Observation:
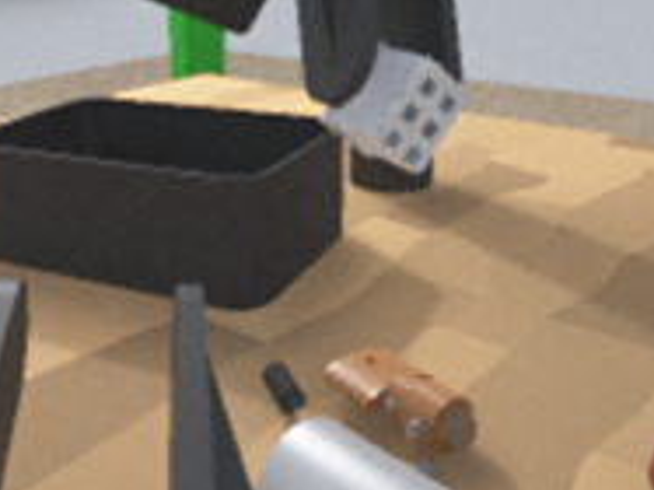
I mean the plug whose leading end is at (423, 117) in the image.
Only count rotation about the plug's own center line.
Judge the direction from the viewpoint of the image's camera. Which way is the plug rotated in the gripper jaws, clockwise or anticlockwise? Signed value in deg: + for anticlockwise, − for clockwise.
-16

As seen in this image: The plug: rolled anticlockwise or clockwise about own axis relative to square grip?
clockwise

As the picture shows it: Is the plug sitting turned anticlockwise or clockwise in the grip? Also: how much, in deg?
16° clockwise
